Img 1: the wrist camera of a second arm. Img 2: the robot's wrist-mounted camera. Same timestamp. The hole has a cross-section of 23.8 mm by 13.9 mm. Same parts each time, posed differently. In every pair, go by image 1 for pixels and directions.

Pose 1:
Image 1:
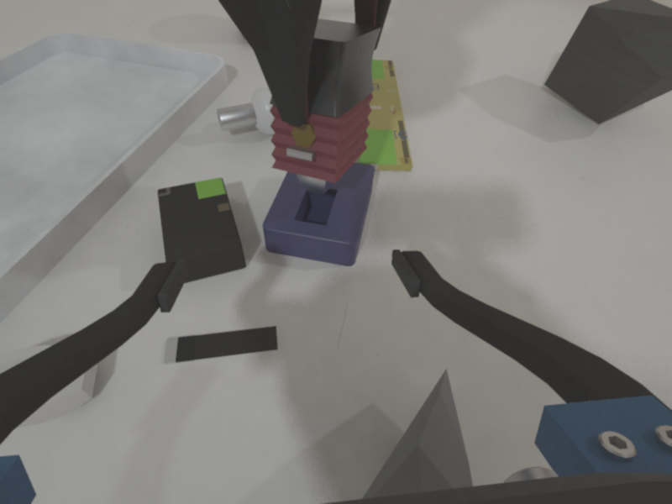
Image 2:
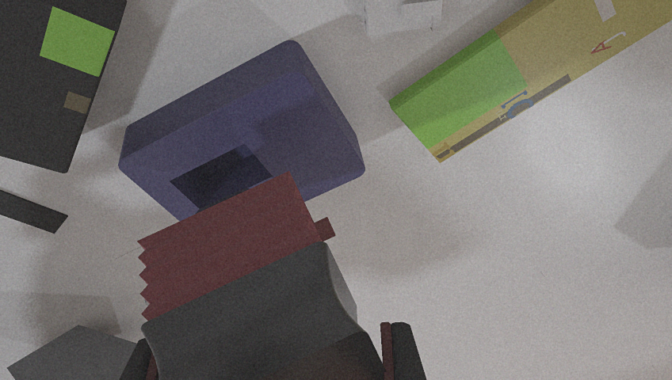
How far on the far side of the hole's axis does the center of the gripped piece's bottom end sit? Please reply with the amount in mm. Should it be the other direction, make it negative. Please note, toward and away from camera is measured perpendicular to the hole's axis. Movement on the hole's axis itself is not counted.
0.3
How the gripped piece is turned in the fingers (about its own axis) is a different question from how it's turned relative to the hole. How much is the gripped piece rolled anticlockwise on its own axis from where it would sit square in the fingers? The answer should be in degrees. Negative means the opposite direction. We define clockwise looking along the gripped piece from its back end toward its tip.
10
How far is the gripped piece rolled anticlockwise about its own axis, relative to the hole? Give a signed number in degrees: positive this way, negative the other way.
-10
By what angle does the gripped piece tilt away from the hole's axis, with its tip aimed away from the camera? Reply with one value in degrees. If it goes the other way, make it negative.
-12
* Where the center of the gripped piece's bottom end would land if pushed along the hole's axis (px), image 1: (321, 203)
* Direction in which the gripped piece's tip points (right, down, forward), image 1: [-0.06, 0.80, 0.60]
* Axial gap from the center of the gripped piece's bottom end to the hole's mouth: 9.8 mm

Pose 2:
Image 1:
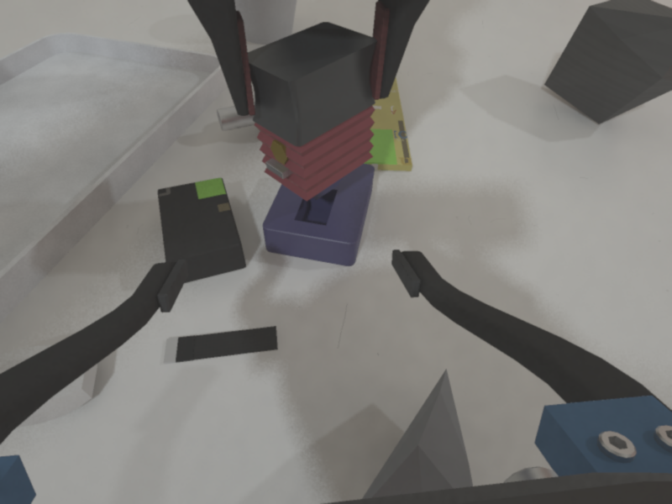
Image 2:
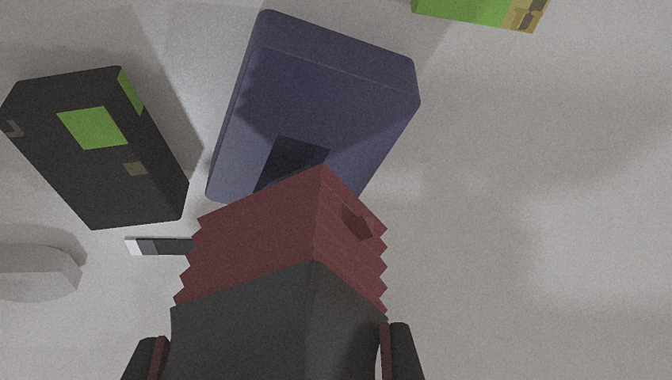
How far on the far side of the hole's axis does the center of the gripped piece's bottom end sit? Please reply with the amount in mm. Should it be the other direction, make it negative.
3.1
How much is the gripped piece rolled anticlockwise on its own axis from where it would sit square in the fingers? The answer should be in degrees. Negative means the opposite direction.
28
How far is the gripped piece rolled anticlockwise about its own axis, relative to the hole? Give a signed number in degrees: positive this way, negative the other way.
-33
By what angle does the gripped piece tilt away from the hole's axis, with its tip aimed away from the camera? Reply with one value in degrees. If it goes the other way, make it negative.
0
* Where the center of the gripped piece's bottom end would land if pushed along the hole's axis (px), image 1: (321, 199)
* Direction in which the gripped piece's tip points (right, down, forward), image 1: [0.04, 0.66, 0.75]
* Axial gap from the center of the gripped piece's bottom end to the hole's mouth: 5.9 mm

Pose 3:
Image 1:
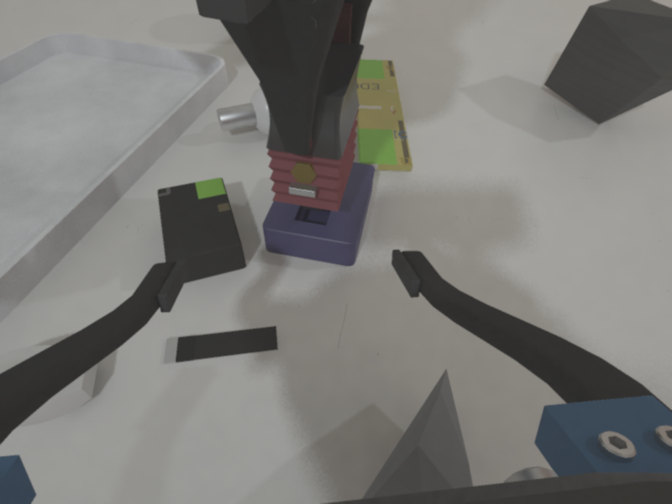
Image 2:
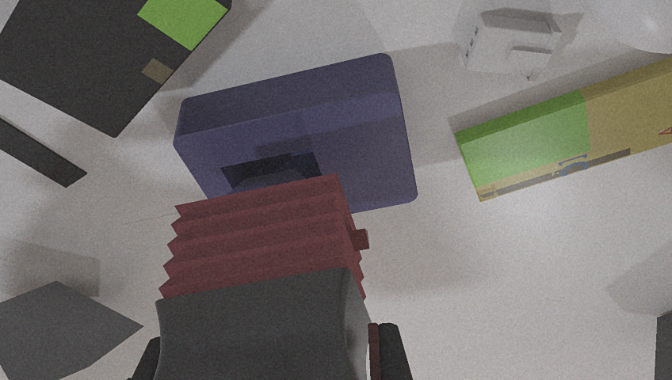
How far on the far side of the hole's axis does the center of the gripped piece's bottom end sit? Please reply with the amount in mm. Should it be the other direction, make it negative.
-0.1
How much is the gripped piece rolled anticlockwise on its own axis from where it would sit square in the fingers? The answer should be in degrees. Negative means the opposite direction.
6
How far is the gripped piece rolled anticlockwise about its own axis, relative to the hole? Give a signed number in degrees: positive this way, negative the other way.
0
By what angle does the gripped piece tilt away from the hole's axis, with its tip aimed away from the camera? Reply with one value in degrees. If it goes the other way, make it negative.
0
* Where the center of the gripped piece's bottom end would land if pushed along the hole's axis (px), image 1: (316, 204)
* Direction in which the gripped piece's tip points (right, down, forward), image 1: [-0.03, 0.66, 0.75]
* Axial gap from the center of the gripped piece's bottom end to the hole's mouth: 2.2 mm
